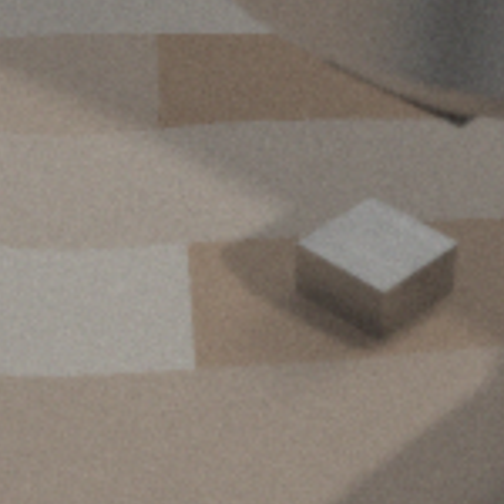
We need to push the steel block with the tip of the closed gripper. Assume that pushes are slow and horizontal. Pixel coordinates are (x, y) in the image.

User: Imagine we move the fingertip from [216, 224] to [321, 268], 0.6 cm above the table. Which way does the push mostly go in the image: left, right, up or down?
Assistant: right

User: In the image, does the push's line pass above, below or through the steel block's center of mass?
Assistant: Below it

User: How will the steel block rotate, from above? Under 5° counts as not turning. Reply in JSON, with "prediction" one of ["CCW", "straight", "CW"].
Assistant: {"prediction": "CCW"}
